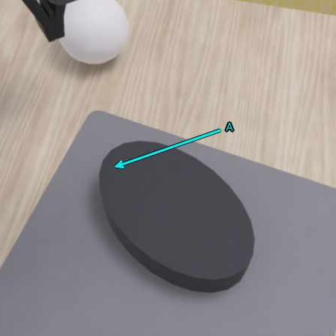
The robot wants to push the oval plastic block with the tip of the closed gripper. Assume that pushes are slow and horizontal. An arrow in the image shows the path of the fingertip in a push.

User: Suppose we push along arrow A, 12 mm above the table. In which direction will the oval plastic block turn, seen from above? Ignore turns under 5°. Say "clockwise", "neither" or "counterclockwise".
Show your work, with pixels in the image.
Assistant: The push goes from (219, 130) to (116, 166).
In the image, it goes mostly left.
The center of mass is at (174, 214).
The push's line passes above the center of mass.
Pushing left, above the center of mass, turns it counterclockwise.
Answer: counterclockwise
